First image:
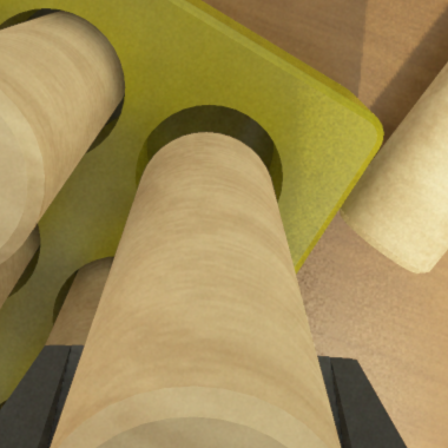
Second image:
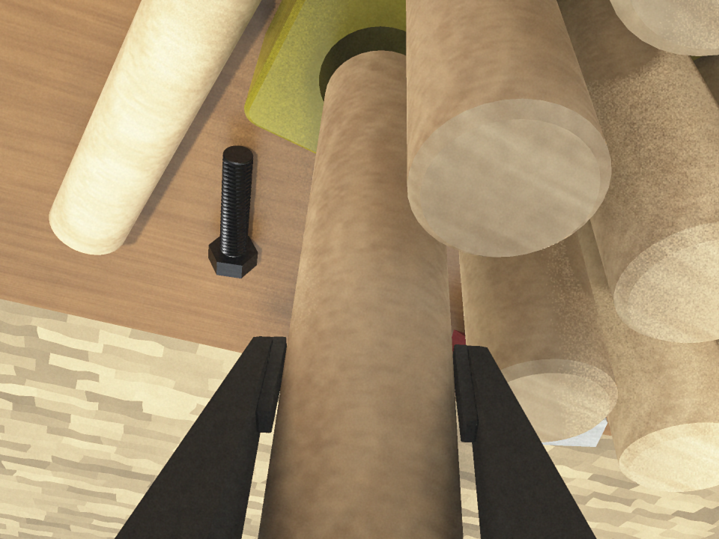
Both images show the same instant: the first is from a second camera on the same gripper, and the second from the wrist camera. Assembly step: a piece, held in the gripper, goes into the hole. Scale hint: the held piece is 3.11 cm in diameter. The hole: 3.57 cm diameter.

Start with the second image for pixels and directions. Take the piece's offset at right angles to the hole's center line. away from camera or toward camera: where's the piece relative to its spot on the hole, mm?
toward camera, 2.0 mm
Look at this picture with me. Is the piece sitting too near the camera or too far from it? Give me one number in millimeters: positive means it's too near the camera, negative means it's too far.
+2.0 mm
